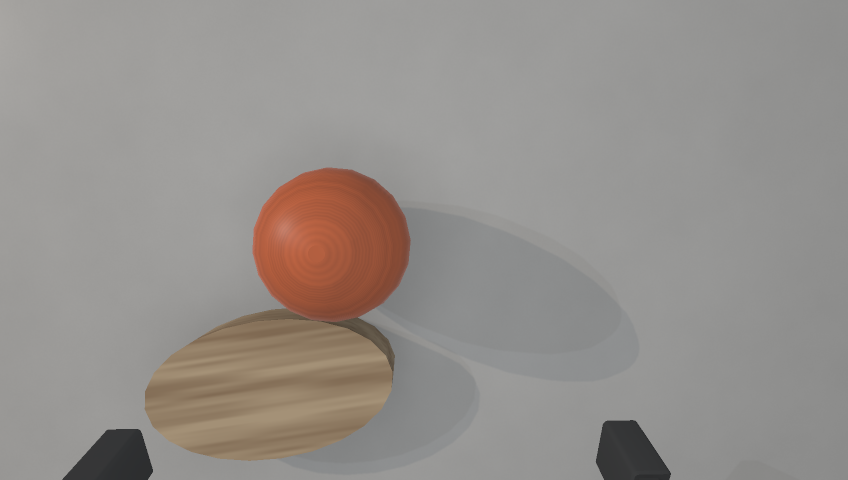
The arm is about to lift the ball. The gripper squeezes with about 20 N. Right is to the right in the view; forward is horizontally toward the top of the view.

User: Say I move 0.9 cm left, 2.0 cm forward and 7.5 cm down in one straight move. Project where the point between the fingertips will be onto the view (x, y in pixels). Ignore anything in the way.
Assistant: (371, 296)

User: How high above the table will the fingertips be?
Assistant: 4.0 cm

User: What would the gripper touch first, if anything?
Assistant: Nothing

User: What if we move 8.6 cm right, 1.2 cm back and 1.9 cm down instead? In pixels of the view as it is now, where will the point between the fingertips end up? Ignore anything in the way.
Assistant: (671, 442)

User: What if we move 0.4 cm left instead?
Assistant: (361, 446)

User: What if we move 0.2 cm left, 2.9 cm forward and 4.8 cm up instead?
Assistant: (320, 448)

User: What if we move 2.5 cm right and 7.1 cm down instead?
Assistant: (451, 345)

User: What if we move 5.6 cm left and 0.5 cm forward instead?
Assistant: (144, 427)

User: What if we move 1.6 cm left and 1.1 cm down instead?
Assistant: (321, 423)

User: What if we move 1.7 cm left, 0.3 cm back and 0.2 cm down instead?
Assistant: (310, 451)
